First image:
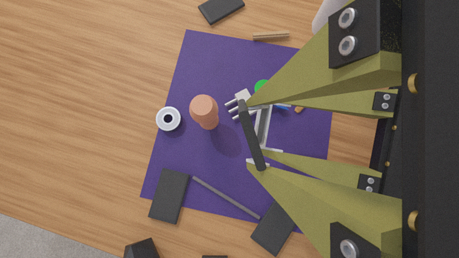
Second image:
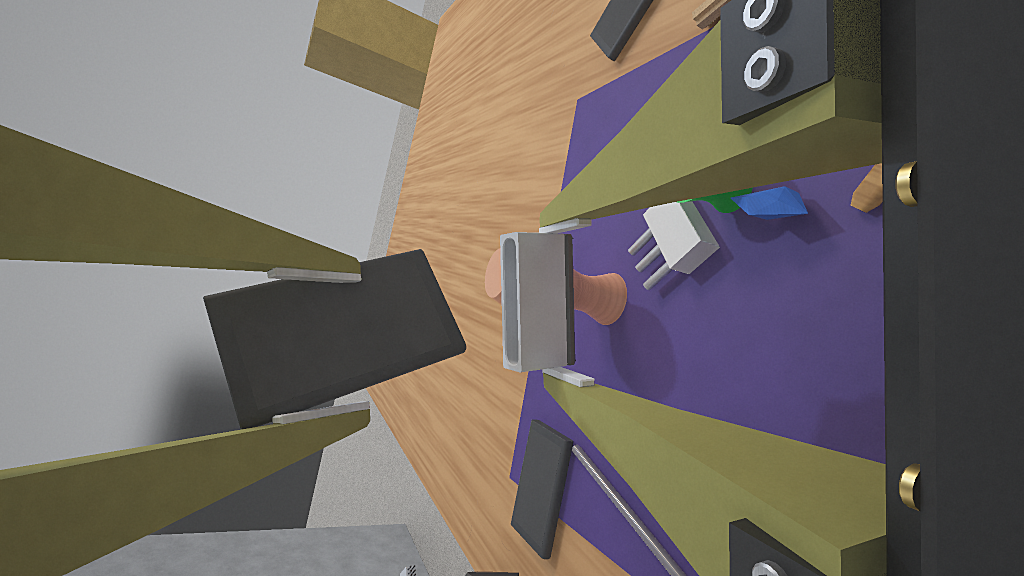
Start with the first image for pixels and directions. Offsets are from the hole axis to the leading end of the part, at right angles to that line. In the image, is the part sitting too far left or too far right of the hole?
Left

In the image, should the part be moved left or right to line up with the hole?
Right

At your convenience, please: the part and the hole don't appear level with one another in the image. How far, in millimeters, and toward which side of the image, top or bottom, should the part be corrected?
Toward the bottom, 4.1 mm

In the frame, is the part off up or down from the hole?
up

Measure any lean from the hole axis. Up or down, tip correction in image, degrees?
Down 12°

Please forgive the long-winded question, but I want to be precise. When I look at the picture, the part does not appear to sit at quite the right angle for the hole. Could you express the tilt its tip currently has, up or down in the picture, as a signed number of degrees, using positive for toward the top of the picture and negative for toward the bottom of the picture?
+12°

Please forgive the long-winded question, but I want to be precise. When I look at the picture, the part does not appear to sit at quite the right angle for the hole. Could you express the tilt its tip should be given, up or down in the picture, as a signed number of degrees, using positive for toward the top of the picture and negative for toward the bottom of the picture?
-12°

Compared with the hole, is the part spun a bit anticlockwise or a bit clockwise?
anticlockwise

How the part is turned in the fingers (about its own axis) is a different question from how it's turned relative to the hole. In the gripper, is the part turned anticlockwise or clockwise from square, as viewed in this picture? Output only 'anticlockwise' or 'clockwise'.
anticlockwise

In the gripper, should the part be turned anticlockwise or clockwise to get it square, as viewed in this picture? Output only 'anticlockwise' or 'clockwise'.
clockwise

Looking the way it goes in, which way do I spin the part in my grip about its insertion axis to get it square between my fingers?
Clockwise
